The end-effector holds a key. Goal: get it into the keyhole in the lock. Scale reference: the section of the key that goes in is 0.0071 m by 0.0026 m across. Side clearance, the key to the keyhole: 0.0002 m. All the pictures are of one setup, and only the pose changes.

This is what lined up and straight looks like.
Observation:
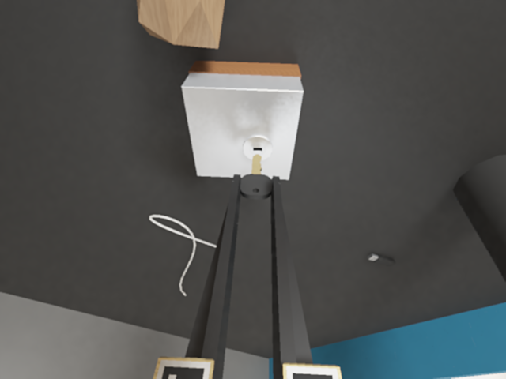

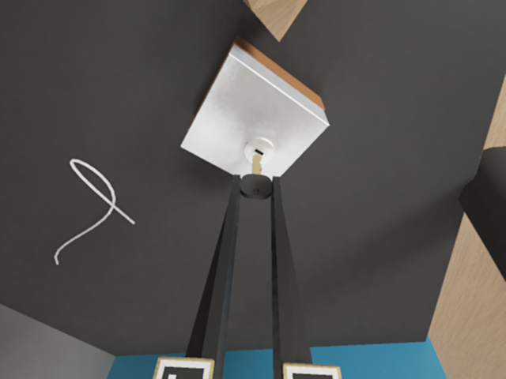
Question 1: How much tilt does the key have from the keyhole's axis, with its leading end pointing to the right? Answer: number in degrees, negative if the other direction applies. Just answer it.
-1
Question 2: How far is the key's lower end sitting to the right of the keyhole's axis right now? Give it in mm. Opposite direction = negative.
-1.1
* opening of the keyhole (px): x=259, y=152

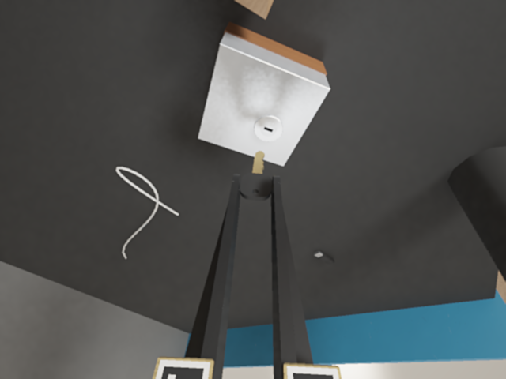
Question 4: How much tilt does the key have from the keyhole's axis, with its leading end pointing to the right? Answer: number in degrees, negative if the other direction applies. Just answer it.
2
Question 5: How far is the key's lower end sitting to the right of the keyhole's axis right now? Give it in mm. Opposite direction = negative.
-5.1
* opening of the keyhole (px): x=268, y=129
